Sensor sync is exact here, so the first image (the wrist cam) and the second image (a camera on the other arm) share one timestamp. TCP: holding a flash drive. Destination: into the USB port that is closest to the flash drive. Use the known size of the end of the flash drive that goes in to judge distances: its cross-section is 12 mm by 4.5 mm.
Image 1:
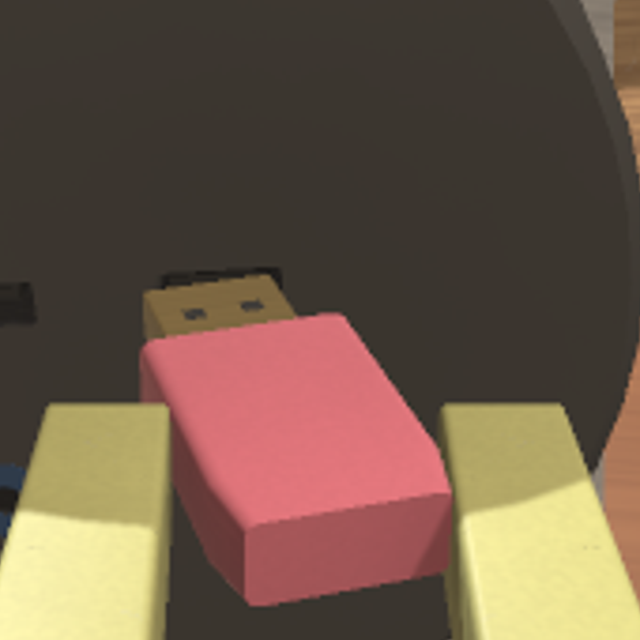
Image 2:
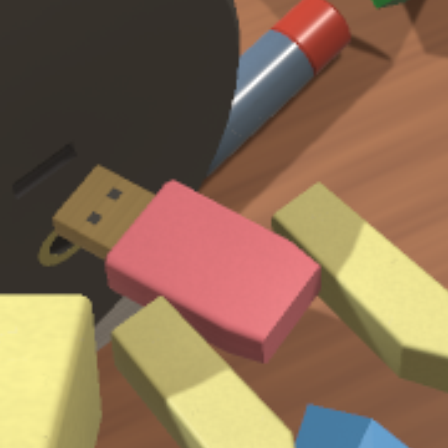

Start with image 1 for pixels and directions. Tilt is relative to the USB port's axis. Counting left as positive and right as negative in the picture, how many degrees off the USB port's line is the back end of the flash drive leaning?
-16°
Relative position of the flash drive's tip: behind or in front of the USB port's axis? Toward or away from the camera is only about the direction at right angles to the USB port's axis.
In front
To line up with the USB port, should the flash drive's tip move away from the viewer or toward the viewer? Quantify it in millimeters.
4.4 mm away
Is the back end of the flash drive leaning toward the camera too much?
Yes
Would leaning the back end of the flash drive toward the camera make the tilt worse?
Yes
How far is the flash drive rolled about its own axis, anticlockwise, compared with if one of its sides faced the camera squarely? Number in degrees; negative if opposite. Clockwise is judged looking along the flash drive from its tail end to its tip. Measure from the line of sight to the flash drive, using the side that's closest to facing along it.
-25
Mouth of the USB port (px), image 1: (219, 291)
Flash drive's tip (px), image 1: (206, 303)
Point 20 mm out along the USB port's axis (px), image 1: (215, 405)
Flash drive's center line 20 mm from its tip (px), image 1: (270, 412)
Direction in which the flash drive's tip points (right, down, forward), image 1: [-0.28, -0.43, 0.86]
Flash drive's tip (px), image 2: (76, 198)
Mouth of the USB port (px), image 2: (44, 170)
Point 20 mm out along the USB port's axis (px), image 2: (122, 251)
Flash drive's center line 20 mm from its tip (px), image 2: (182, 255)
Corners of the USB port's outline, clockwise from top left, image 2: (11, 184), (73, 140), (77, 155), (16, 200)
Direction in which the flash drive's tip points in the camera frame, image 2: [-0.86, -0.43, 0.29]
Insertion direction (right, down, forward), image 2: [-0.67, -0.63, 0.39]
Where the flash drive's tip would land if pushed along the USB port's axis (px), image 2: (37, 157)
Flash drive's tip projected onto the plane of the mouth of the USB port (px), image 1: (209, 251)
